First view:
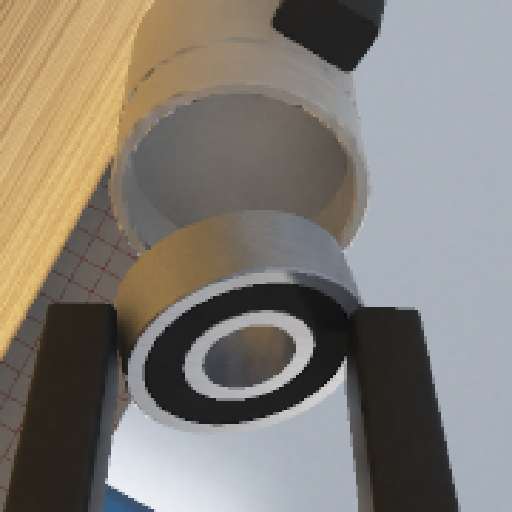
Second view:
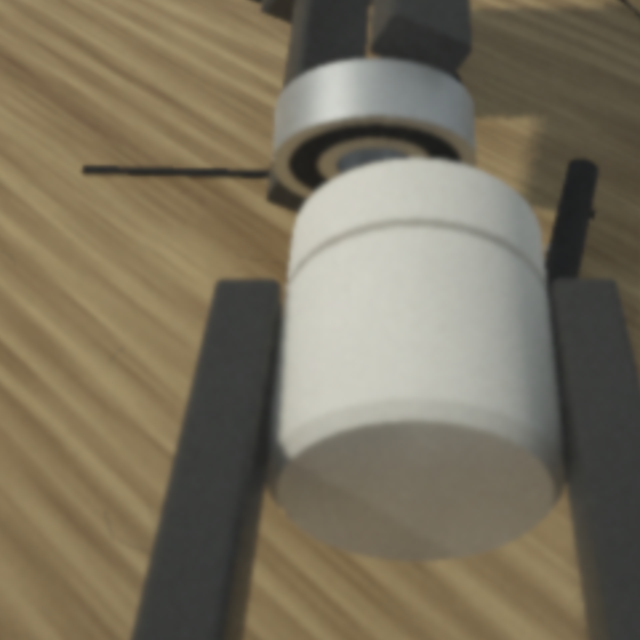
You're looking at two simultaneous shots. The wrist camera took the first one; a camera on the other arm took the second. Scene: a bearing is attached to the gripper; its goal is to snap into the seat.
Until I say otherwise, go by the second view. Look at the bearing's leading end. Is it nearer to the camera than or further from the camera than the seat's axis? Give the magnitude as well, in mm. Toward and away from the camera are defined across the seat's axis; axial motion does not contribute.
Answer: nearer, 2.1 mm
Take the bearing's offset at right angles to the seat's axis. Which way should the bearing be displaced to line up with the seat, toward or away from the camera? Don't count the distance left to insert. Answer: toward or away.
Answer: away
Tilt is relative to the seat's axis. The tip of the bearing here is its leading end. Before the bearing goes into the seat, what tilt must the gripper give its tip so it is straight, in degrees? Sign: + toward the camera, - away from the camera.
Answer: +16°
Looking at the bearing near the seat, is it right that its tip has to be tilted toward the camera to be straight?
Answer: Yes
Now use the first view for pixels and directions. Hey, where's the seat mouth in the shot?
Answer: (239, 194)
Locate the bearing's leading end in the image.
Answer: (231, 297)
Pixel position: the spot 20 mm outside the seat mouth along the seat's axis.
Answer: (239, 299)
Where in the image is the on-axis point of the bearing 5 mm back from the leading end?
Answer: (241, 329)
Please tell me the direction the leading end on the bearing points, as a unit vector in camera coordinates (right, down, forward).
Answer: [-0.21, -0.57, 0.79]
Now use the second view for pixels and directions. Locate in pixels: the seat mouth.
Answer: (417, 243)
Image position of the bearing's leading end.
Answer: (374, 165)
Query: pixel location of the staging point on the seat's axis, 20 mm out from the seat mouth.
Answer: (417, 137)
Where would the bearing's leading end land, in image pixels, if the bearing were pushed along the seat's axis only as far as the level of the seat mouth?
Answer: (371, 231)
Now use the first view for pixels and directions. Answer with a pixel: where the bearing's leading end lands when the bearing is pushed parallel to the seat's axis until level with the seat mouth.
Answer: (232, 235)
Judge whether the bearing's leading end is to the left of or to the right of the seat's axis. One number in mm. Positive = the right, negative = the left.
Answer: -1.0
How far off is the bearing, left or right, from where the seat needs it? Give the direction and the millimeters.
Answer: 1.0 mm left
